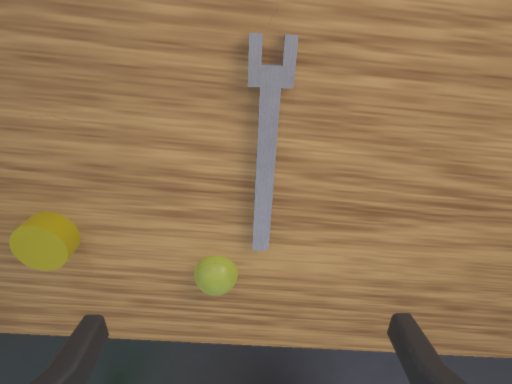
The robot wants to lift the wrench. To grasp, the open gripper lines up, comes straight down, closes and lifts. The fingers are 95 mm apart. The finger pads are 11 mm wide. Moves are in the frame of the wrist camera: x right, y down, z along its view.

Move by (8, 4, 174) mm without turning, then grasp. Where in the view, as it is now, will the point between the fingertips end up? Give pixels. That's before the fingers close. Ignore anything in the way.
(261, 247)

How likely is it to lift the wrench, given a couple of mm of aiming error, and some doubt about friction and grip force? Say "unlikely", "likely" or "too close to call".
too close to call
